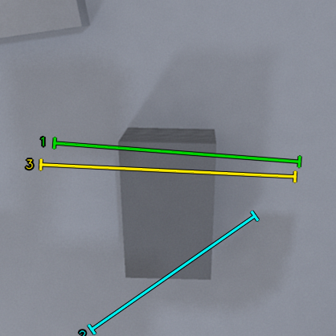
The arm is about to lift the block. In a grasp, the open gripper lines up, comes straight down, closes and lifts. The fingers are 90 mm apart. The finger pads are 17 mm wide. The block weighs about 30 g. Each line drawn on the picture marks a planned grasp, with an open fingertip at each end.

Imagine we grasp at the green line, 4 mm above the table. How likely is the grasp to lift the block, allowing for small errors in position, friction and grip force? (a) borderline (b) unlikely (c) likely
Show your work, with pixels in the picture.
Open fingertips: (54, 143) and (299, 161)
Way in: clear.
The fingers overlap it by 16 mm from their tips.
Width at the pads: 31 mm
Once gripped, the pads press on it head-on.
Weight: about 30 g
Center of mass: (169, 204), 21 mm horizontally from the middle of where it's gripped
The pads can hold that.
Answer: c
